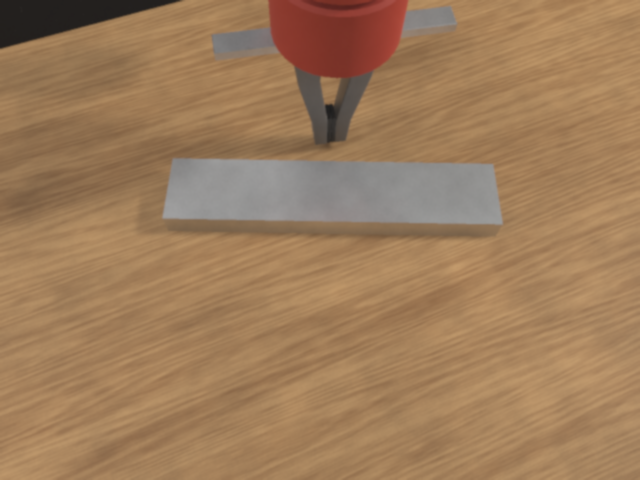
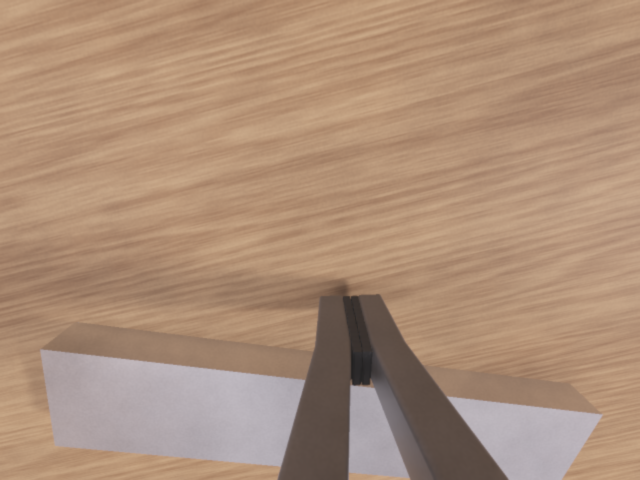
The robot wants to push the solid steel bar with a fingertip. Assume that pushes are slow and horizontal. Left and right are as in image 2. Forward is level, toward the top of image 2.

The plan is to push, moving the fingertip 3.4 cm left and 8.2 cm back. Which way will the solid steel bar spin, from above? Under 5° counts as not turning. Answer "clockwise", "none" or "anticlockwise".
anticlockwise
